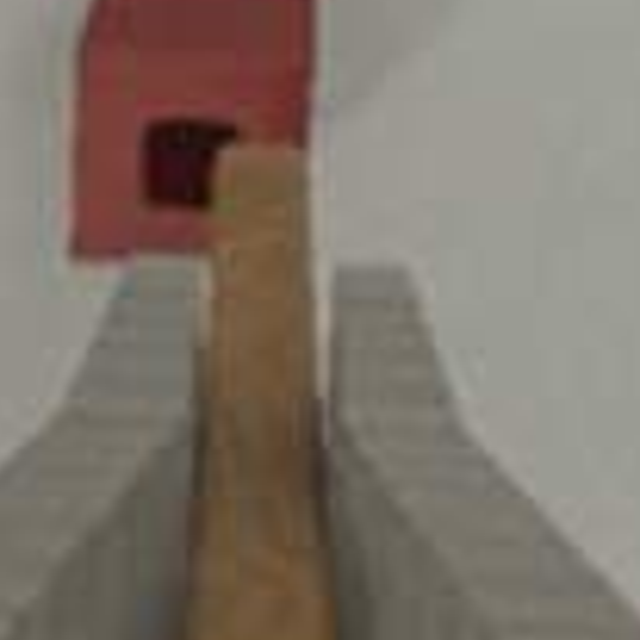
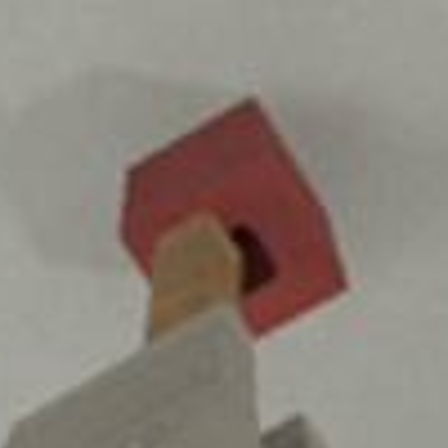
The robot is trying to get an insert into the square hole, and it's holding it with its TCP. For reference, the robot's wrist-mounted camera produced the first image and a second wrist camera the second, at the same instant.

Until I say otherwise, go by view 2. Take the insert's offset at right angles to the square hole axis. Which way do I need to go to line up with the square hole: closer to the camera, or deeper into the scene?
Deeper into the scene.
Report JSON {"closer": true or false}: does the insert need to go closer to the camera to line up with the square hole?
{"closer": false}
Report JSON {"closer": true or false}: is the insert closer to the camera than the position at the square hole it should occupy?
{"closer": true}
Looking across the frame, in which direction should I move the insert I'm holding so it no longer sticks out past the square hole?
To the right.
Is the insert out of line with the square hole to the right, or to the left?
left
